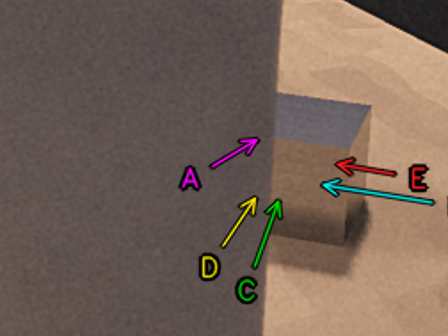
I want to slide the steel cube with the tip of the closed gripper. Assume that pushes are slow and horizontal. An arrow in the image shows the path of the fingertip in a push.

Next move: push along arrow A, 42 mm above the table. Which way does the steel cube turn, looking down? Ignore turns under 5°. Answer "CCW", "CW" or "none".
CW

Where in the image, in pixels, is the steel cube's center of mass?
(306, 166)

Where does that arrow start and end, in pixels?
From (212, 166) to (256, 140)
